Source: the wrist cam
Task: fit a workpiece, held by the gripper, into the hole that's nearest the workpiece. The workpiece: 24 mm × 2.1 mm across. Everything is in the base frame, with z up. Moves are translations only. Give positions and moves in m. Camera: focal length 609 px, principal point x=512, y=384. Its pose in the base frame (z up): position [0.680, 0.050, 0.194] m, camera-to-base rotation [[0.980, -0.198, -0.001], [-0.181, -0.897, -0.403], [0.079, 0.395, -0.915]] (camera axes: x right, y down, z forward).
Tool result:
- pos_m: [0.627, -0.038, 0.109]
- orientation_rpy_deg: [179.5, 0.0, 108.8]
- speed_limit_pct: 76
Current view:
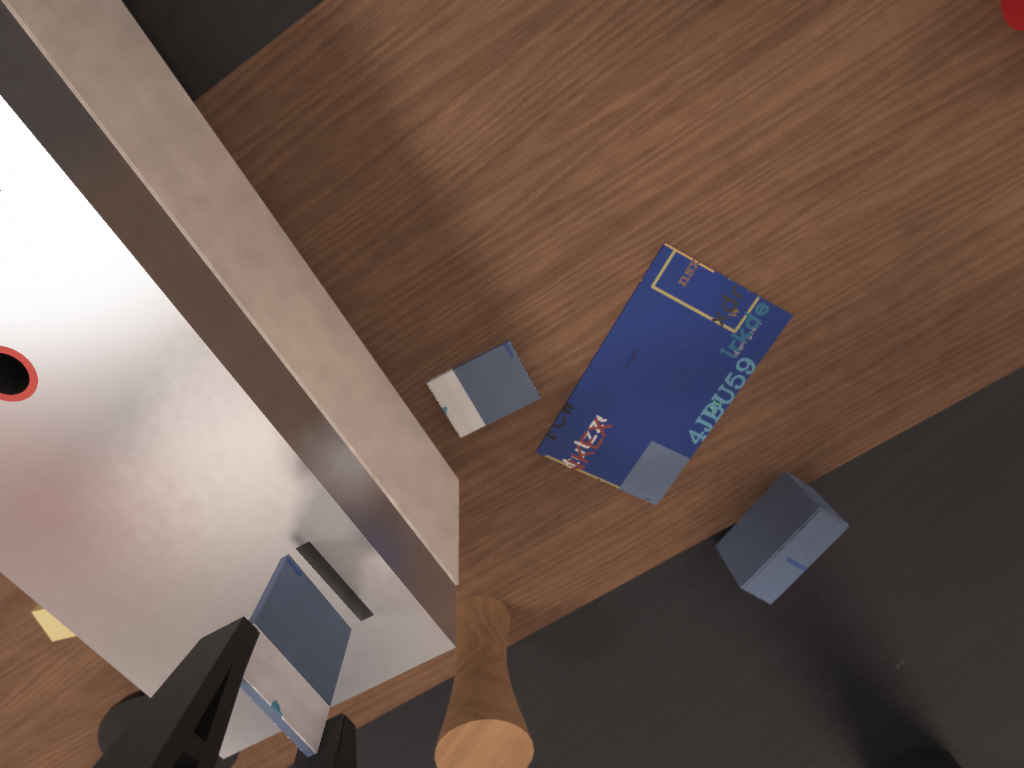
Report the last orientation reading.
[179.5, 0.0, 108.8]
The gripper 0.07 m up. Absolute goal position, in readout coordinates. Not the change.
[0.627, -0.038, 0.179]
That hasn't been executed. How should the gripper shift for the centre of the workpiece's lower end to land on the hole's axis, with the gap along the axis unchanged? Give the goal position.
[0.630, -0.039, 0.109]
